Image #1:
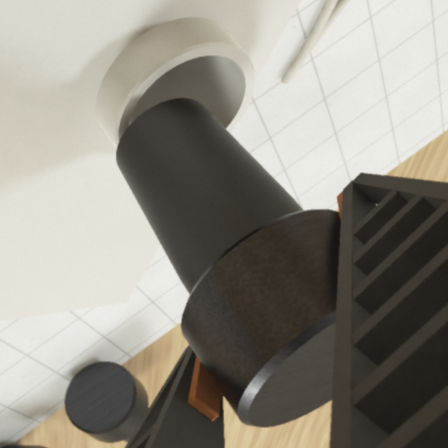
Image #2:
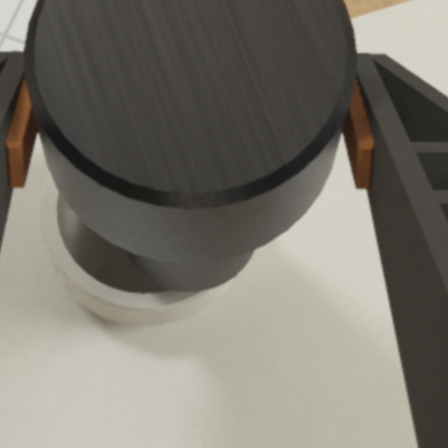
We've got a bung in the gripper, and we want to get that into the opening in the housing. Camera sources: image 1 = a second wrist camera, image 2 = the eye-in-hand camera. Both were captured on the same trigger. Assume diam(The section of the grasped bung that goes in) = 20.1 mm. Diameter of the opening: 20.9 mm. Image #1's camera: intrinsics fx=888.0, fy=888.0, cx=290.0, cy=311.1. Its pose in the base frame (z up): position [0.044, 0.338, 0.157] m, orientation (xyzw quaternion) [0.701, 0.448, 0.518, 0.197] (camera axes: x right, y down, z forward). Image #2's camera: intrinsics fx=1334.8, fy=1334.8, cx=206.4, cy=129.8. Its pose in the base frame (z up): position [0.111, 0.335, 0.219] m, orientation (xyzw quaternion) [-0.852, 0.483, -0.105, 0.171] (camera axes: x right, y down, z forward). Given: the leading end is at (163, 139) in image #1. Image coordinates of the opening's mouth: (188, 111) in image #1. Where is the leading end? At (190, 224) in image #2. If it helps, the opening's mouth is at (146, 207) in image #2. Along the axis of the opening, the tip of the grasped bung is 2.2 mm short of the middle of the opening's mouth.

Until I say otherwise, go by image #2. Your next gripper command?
Shift the bung 5.0 mm left and 3.1 mm farther from the camera. Then guide it straight in.
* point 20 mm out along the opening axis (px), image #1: (257, 200)
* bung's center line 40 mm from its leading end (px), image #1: (309, 336)
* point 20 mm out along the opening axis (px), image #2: (140, 141)
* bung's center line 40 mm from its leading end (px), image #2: (190, 73)
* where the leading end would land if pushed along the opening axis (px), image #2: (189, 230)
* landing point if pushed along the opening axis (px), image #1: (155, 130)
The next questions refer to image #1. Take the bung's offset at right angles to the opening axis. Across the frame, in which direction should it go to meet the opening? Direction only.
right
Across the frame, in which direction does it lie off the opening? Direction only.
left
